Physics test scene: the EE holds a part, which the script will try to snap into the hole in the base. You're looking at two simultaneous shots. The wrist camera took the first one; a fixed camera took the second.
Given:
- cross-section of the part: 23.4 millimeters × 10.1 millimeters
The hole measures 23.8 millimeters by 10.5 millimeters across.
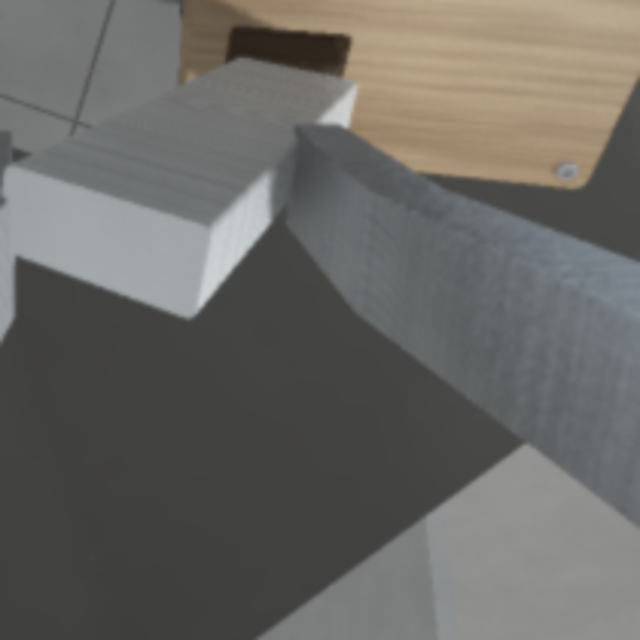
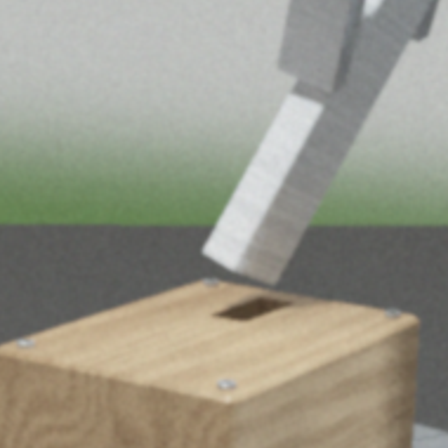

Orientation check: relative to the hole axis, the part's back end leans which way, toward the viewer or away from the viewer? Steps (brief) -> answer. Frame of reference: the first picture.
Leading end at (290, 93)
50 mm back along its center line: (214, 149)
If it were straight, that would be at (318, 273)
The difference has a component of 108.0 px toward the viewer
At about 5.27 px/mm, that's 108.0 / 5.27 = 20.5 mm
Its back end leans asin(20.5 / 50) = 24° that way, so its leading end points away from the viewer
Answer: Toward

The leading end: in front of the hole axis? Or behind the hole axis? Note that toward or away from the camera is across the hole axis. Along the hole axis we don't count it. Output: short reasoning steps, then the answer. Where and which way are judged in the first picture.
The first picture: leading end at (290, 93), hole at (286, 52)
The second picture: leading end at (239, 268), hole at (252, 309)
Let g be the gap along the axis, d the offset away from the first picture's camera, and s the offset to the right in the first picture
s ≈ -0.5 mm
In the first picture it looks 8.1 mm out along the axis: 0.5 g + 0.87 d = 8.1
In the second picture it looks 9.6 mm out along the axis: 0.97 g + 0.06 d - 0.24 s = 9.6
Solving: g = 9.5 mm, d = 3.8 mm
Answer: Behind

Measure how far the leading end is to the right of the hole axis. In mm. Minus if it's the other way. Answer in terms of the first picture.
-0.5

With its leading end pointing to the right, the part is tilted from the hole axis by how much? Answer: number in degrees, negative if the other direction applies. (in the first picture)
13
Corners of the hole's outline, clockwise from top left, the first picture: (230, 24), (353, 35), (342, 80), (223, 69)
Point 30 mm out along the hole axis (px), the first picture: (300, 137)
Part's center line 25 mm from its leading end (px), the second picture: (289, 177)
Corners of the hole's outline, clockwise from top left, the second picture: (207, 315), (260, 296), (296, 303), (245, 322)
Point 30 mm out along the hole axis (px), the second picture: (256, 186)
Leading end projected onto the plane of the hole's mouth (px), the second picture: (238, 307)
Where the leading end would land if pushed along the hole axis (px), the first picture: (286, 68)

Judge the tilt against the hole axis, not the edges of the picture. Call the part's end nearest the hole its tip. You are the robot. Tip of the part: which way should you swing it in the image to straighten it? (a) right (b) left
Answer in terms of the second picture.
a

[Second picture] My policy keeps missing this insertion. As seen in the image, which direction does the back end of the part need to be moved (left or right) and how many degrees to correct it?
Left, 27 degrees

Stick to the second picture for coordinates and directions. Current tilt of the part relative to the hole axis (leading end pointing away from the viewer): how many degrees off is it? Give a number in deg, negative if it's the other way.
-8
